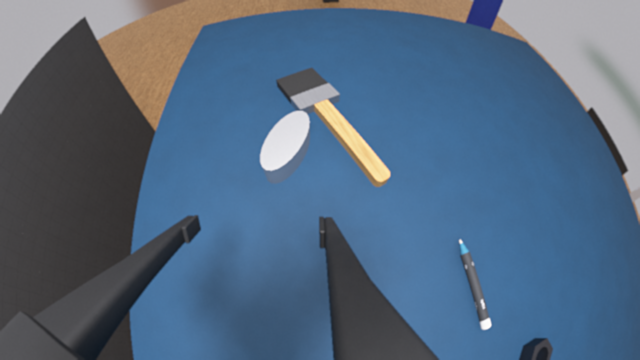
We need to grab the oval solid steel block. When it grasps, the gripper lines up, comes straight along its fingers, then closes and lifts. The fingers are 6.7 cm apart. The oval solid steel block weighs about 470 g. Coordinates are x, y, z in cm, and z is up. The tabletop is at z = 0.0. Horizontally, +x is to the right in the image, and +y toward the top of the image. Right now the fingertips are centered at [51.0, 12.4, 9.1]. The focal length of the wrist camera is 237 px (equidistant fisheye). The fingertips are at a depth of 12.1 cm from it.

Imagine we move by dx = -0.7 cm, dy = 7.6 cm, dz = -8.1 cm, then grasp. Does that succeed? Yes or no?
No

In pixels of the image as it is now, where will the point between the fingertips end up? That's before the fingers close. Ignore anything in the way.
[277, 175]

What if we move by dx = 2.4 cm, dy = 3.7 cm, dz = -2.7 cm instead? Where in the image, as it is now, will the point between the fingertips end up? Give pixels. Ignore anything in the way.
[305, 186]

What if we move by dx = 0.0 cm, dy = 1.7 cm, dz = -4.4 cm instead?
[272, 220]

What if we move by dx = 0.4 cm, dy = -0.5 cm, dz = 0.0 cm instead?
[262, 233]

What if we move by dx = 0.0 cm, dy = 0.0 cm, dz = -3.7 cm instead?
[269, 241]
